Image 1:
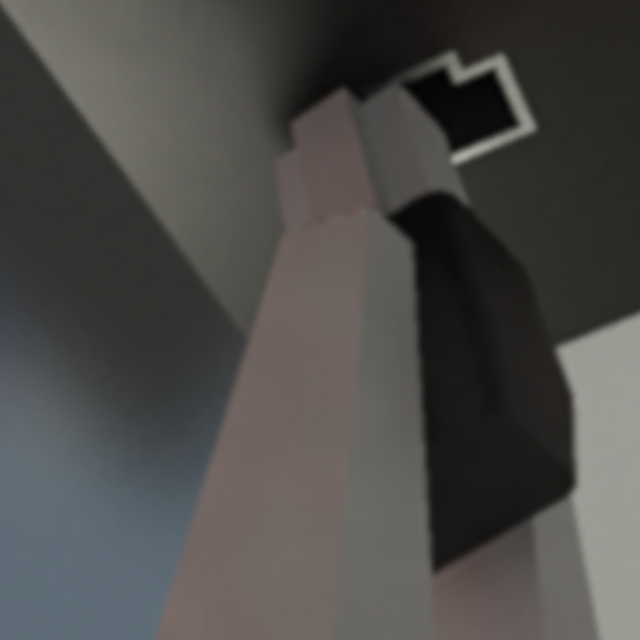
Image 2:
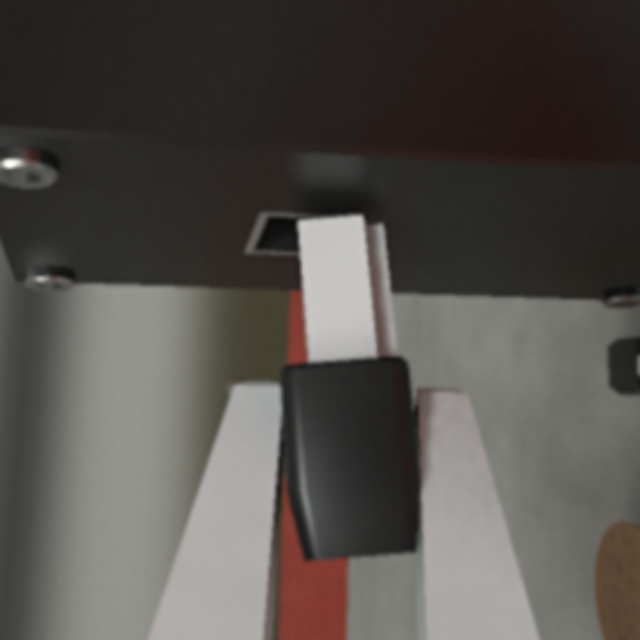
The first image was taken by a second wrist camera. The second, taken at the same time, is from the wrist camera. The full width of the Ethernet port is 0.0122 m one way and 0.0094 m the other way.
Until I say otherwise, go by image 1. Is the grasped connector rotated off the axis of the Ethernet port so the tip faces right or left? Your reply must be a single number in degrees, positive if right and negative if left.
0

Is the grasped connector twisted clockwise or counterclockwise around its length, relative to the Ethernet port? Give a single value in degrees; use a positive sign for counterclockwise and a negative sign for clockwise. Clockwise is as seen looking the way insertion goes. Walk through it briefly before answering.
Across its tip, its midline runs from [297, 184] to [419, 105]
Matched to the Ethernet port, that would run from [289, 174] to [426, 115]
So it's rolled about 12° counterclockwise
Final answer: 12

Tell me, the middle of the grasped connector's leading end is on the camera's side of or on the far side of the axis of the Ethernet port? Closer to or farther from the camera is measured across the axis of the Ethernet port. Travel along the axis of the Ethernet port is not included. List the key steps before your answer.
Image 1: tip at [357, 145], Ethernet port at [437, 126]
Image 2: tip at [331, 233], Ethernet port at [291, 235]
Let g be the gap along the axis, d the offset away from image 1's camera, and s the offset to the right in image 1
s ≈ -6.3 mm
In image 1 it looks -0.7 mm out along the axis: 0.71 g + 0.71 d + 0.03 s = -0.7
In image 2 it looks -0.1 mm out along the axis: 0.95 g - 0.1 d + 0.31 s = -0.1
Solving: g = 1.7 mm, d = -2.4 mm
Final answer: Camera's side

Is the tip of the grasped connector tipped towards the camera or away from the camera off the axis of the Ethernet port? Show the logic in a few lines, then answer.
Tip at [357, 145]
30 mm back along its center line: [443, 463]
If it were straight, that would be at [452, 479]
The difference has a component of 16.8 px towards the camera
At about 9.41 px/mm, that's 16.8 / 9.41 = 1.8 mm
Its back end leans asin(1.8 / 30) = 3° that way, so its tip points away from the camera
Final answer: Away
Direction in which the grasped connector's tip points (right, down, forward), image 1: [-0.18, -0.55, 0.82]
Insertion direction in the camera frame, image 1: [-0.19, -0.59, 0.78]
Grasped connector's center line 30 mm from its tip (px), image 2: [357, 527]
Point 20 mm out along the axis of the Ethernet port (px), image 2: [293, 413]
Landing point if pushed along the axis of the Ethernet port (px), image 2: [330, 218]
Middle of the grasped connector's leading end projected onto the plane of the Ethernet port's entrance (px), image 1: [353, 129]
